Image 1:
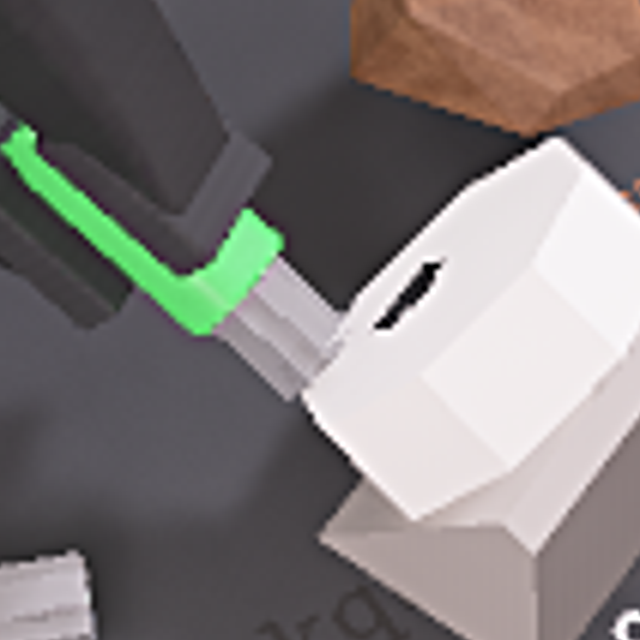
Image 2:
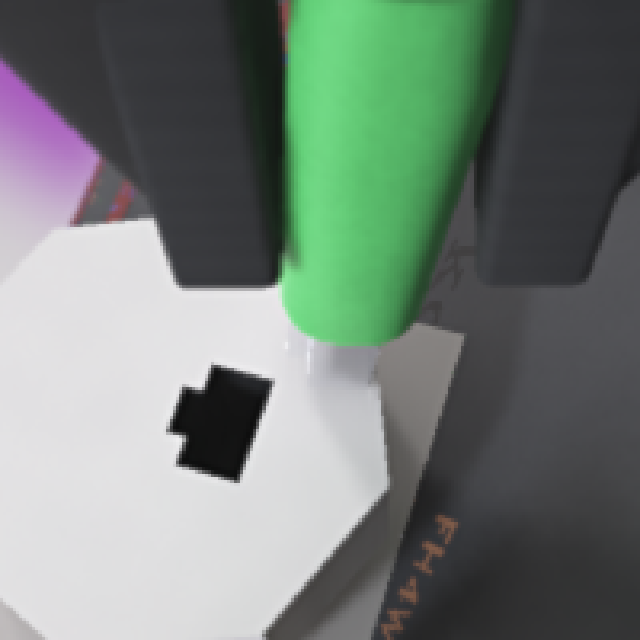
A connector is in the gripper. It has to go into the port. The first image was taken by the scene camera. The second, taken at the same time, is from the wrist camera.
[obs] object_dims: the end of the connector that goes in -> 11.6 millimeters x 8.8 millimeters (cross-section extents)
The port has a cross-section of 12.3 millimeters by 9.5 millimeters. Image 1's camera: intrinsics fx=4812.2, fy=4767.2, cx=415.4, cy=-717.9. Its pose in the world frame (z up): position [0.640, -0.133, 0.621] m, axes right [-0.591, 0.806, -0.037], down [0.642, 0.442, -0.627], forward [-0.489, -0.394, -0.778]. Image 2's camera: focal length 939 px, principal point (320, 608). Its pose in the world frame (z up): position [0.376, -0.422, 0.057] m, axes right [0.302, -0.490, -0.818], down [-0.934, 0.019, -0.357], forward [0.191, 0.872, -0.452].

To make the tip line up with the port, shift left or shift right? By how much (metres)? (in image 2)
left, 0.014 m
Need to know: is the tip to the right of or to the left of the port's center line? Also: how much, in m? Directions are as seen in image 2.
right, 0.014 m
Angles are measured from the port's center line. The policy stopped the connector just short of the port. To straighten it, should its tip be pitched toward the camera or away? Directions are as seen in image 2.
Its tip should be pitched toward the camera.
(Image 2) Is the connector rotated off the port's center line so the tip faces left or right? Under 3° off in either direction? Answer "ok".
left
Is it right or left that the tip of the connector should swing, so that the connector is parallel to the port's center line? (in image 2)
right
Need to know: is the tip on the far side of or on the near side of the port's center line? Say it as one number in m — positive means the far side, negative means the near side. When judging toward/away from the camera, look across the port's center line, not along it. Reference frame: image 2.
+0.006
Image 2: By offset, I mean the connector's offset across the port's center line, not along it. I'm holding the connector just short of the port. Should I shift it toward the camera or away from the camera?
I should shift it toward the camera.
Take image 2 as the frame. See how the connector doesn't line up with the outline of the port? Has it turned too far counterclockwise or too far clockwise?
counterclockwise
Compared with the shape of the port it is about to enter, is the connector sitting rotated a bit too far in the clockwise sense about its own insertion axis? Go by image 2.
No
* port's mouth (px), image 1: (408, 295)
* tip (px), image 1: (322, 364)
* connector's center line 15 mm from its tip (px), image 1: (241, 290)
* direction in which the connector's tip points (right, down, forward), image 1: [0.74, 0.68, 0.01]
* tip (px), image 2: (338, 338)
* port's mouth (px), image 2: (225, 422)
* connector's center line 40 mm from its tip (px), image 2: (387, 55)
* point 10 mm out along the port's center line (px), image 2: (208, 379)
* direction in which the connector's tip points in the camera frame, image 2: [-0.06, 0.18, 0.98]
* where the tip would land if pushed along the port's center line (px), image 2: (338, 341)
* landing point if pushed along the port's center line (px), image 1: (326, 367)
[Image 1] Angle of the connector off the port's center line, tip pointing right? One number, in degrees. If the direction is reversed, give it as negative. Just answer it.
+3
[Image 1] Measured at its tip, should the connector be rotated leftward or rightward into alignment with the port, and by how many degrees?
Leftward, 3°
